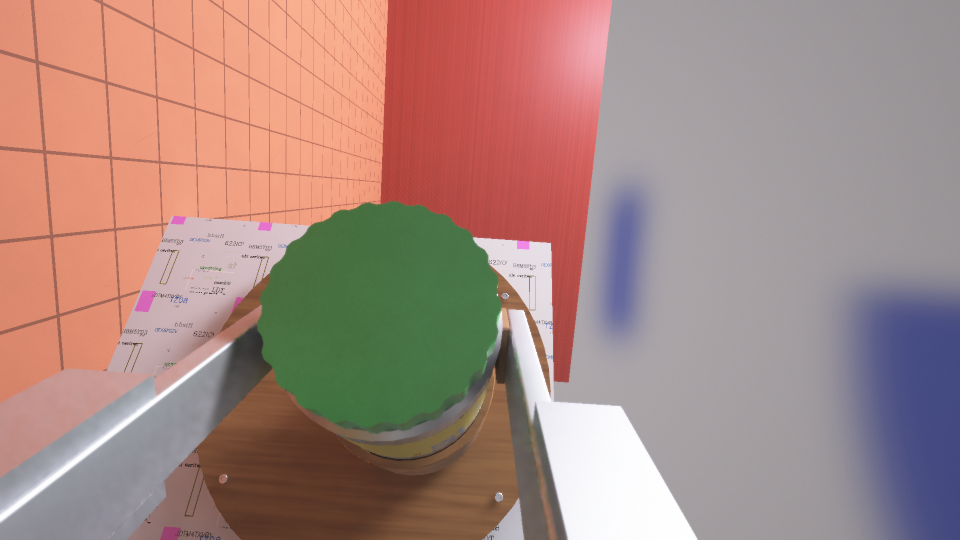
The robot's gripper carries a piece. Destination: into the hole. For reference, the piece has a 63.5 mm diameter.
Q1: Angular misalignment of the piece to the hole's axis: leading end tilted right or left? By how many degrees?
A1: 0°
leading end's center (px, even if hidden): (409, 374)
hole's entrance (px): (408, 375)
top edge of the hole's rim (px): (413, 301)
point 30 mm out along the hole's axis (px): (400, 355)
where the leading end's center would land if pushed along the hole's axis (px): (409, 376)
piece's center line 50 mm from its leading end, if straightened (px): (394, 335)
